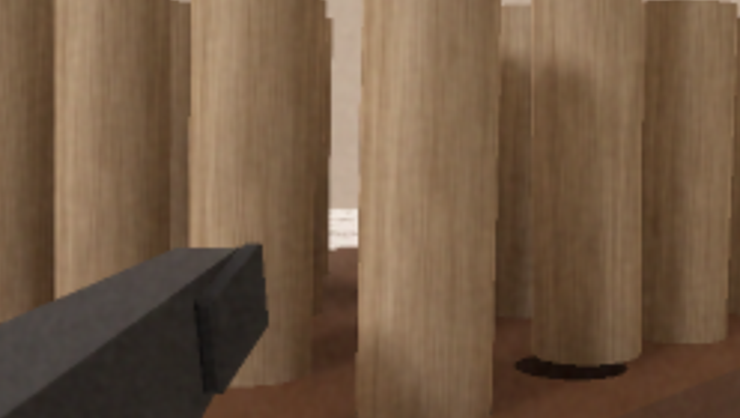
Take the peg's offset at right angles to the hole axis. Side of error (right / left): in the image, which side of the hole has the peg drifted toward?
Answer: Right
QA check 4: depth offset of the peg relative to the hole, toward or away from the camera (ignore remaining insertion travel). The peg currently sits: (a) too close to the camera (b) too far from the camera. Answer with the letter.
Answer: b
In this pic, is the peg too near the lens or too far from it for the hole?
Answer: Too far
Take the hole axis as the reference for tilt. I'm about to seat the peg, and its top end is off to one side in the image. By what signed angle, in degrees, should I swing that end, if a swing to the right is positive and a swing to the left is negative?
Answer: 2°
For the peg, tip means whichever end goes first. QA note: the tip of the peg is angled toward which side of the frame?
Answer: Right
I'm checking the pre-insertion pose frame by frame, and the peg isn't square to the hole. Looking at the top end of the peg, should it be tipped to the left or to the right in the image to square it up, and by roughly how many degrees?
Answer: To the right, about 2°
